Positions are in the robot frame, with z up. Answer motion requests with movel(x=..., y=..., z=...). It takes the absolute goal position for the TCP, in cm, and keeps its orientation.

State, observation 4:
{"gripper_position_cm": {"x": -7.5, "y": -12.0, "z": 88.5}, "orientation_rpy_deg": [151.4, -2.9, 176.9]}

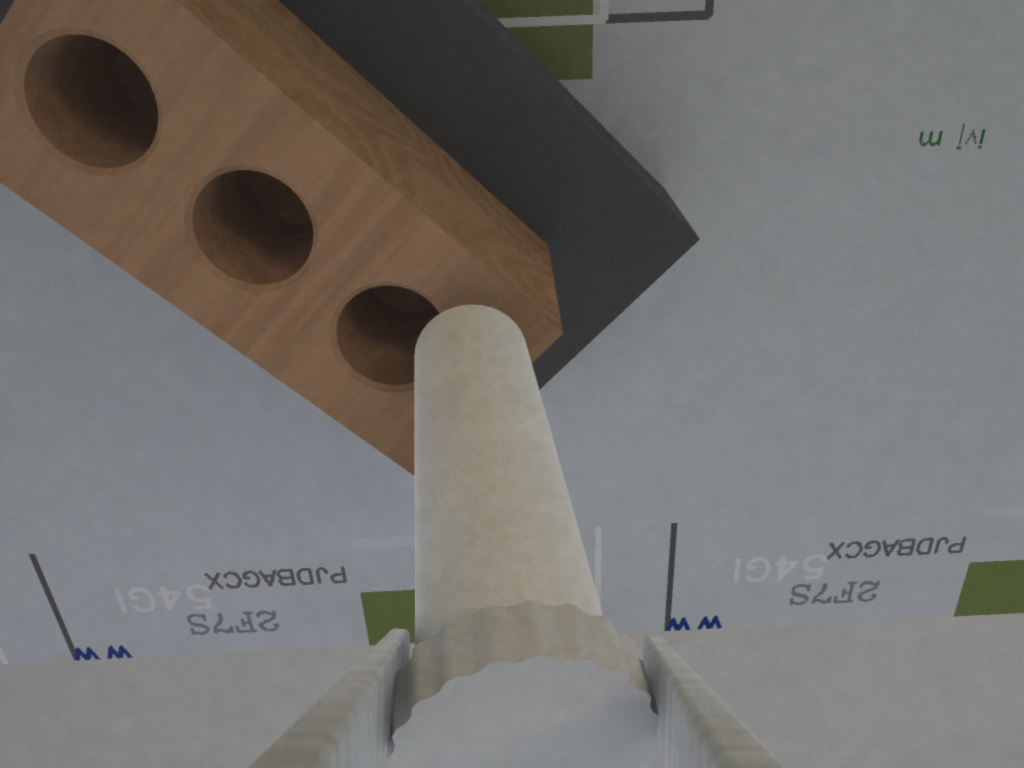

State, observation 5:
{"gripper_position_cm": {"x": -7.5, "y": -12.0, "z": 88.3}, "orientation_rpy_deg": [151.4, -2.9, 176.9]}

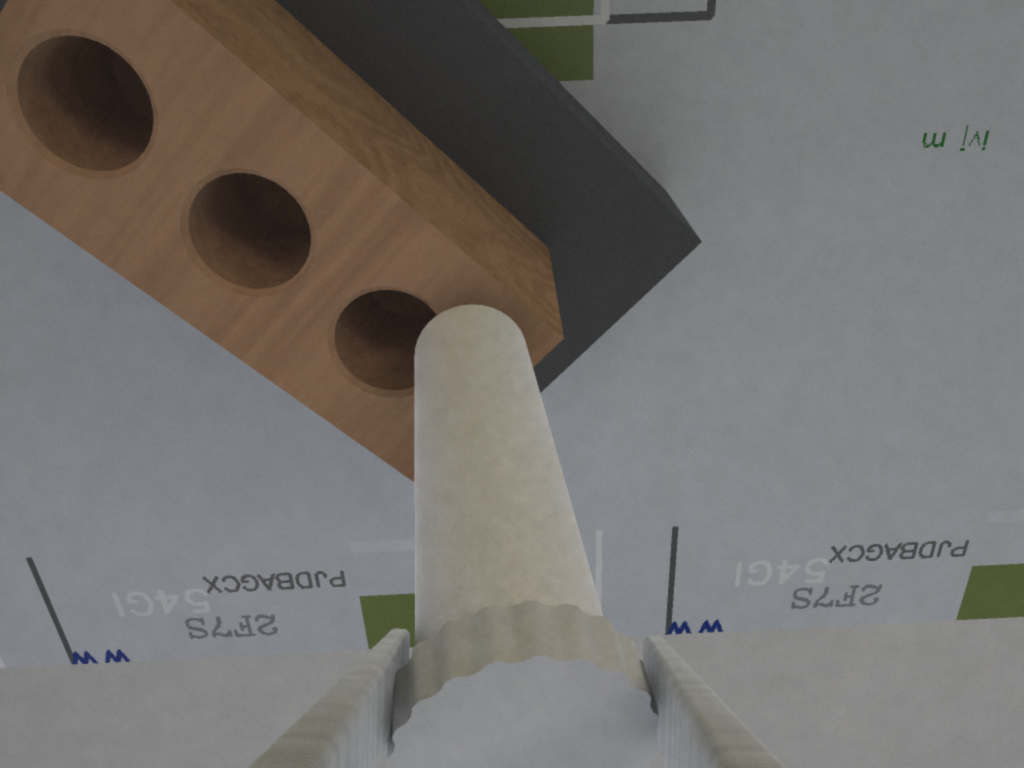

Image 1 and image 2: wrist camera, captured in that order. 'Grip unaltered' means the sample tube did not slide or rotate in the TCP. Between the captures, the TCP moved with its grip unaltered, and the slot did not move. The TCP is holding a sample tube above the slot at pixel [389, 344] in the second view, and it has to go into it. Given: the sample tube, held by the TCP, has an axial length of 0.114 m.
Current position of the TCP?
{"x": -7.5, "y": -12.0, "z": 88.3}
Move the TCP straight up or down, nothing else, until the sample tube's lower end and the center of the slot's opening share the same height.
movel(x=-7.5, y=-12.0, z=87.8)
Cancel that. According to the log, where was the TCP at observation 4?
{"x": -7.5, "y": -12.0, "z": 88.5}
